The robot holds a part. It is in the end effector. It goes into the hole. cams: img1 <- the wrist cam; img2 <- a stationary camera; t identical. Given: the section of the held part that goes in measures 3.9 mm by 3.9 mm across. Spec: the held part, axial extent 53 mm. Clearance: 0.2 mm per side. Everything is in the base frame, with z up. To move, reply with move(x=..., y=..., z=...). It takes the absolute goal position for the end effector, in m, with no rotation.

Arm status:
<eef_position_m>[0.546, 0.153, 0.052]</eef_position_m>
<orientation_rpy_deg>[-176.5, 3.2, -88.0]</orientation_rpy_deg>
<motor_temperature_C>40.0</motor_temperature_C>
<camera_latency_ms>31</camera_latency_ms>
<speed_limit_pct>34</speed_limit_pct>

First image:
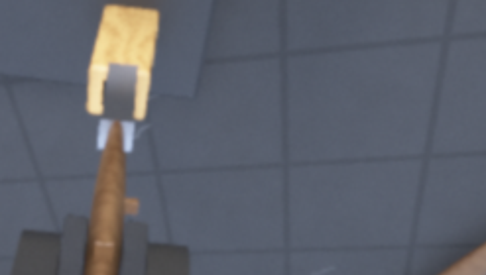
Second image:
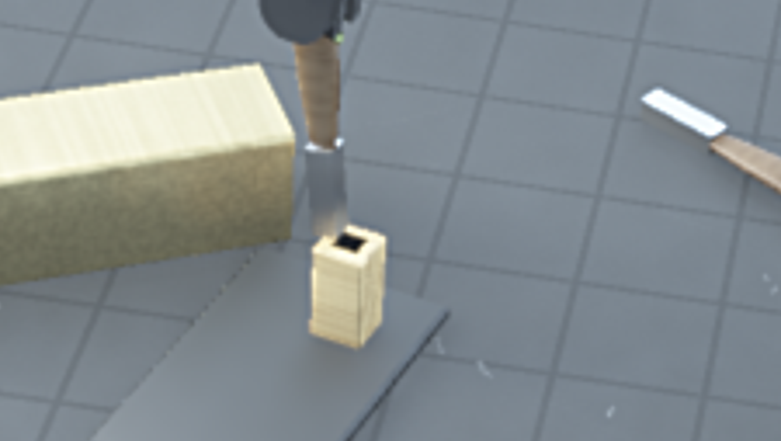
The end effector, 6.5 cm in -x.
move(x=0.481, y=0.153, z=0.052)
